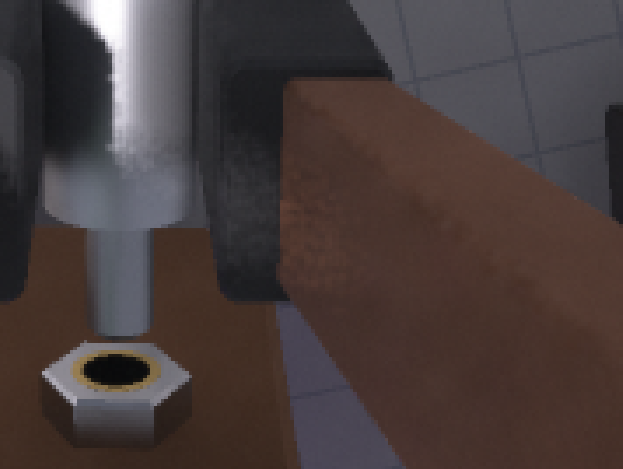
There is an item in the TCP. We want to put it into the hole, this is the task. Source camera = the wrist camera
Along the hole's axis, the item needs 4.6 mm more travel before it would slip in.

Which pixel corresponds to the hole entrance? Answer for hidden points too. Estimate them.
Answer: [116, 370]
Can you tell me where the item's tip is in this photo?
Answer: [119, 330]
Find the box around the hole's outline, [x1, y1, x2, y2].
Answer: [82, 354, 150, 386]
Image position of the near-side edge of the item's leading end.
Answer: [119, 341]
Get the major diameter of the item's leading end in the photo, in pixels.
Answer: 47
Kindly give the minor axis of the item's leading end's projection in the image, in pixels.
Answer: 21
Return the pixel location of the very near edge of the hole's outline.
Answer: [116, 386]
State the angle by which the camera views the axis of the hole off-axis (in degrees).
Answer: 63
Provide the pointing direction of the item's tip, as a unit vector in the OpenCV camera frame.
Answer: [0.00, 0.98, 0.22]
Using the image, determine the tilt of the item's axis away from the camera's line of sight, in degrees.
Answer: 64
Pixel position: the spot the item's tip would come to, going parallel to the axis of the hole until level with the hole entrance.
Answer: [119, 382]
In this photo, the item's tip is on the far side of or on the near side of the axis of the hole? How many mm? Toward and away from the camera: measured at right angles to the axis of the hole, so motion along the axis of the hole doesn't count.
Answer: 2 mm to the near side
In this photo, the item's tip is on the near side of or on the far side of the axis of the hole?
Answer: Near side
